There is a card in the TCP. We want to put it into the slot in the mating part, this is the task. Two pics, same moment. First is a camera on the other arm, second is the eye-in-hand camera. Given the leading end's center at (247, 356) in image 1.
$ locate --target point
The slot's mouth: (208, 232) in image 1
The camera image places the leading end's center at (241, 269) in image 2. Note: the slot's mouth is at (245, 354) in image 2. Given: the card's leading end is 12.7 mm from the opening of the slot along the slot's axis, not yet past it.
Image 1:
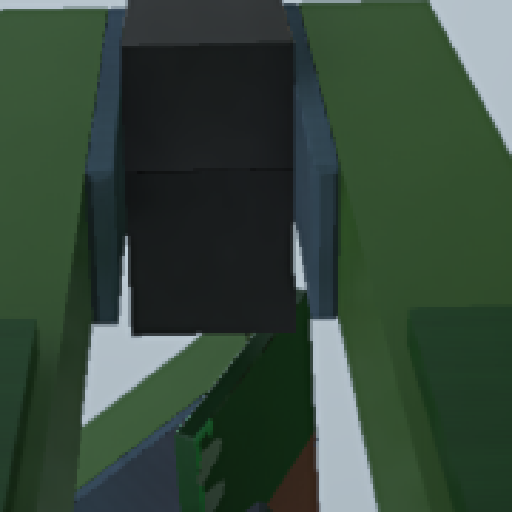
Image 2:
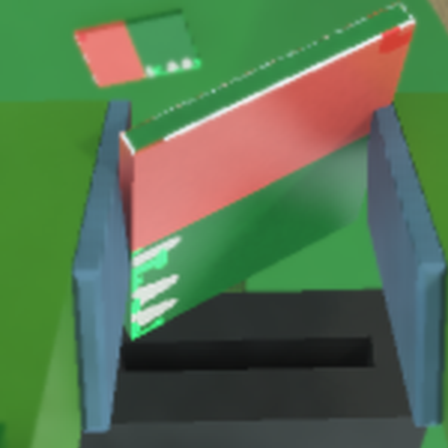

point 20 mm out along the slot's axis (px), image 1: (211, 425)
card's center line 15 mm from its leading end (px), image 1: (255, 485)
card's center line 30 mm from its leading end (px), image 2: (270, 89)
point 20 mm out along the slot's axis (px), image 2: (241, 273)
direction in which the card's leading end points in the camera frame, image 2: [-0.05, 0.58, 0.81]
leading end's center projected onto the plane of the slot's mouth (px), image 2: (244, 320)
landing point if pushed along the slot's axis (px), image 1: (245, 231)
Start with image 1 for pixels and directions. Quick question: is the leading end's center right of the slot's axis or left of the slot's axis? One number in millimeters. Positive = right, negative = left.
3.4
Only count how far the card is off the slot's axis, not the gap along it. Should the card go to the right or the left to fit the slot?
It should go to the left.
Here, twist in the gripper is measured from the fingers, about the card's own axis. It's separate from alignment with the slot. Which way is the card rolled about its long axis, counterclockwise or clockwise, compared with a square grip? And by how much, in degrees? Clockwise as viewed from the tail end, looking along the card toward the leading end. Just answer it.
counterclockwise, 30 degrees
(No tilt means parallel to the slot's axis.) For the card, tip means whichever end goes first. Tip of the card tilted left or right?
Left
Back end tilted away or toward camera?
away
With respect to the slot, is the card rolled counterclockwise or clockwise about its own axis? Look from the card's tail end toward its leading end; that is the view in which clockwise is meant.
counterclockwise
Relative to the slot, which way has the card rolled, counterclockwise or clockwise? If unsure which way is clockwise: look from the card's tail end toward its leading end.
counterclockwise
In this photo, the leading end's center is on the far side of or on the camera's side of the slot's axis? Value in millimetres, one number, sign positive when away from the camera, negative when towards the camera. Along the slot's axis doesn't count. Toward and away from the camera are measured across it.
0.1
